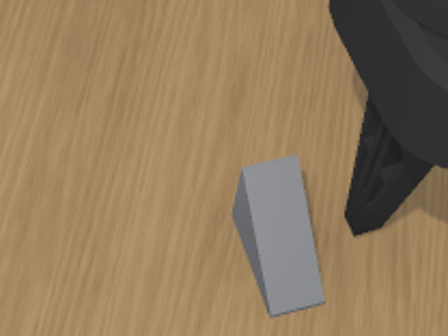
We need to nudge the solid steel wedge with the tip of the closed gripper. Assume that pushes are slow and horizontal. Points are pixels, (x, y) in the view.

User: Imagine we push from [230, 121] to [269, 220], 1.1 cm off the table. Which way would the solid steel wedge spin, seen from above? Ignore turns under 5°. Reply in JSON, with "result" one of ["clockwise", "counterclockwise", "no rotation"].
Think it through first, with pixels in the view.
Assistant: In the view, it goes mostly down.
The center of mass is at [275, 228]. Projected to the push's height, it's at [273, 233].
The push's line passes through the center of mass.
Pushing down, through the center of mass, slides it with almost no turn.
Answer: {"result": "no rotation"}
